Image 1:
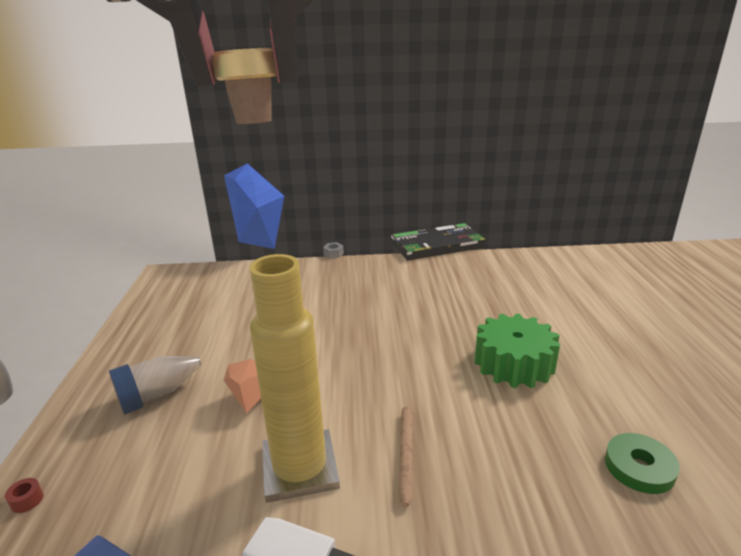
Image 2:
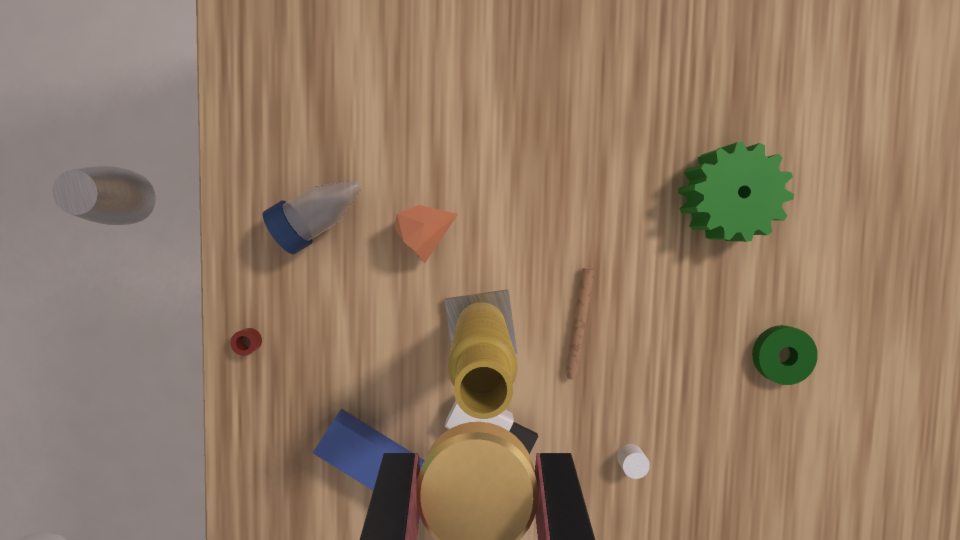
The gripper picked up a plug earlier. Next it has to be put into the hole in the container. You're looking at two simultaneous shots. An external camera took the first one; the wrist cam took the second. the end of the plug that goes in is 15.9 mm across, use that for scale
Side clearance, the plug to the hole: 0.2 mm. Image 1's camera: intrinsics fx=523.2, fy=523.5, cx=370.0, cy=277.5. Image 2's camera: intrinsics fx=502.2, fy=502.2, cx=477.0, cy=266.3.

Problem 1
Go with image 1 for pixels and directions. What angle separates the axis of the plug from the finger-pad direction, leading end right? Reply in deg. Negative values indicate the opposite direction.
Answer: 1.9

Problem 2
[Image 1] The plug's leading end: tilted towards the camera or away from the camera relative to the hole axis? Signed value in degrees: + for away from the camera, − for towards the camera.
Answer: -6.7

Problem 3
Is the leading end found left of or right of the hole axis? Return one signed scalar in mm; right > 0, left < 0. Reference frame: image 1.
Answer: -0.8

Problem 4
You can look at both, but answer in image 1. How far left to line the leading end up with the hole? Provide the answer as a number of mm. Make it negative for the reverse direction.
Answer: -0.8

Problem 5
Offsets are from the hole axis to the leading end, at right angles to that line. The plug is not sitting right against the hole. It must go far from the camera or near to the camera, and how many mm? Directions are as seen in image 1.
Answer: Near to the camera, by 4.4 mm.

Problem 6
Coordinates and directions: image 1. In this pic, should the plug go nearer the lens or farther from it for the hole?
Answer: Nearer
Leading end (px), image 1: (254, 121)
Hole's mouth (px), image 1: (274, 265)
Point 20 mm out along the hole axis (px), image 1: (268, 219)
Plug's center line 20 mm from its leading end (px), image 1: (245, 63)
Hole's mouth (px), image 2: (483, 390)
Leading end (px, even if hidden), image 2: (480, 452)
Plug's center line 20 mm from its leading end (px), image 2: (477, 487)
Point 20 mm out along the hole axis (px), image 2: (484, 411)
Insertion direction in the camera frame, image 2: [0.00, -0.07, 1.00]
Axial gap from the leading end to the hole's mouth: 57.0 mm
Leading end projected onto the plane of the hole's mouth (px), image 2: (479, 378)
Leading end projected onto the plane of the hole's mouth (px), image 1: (271, 260)
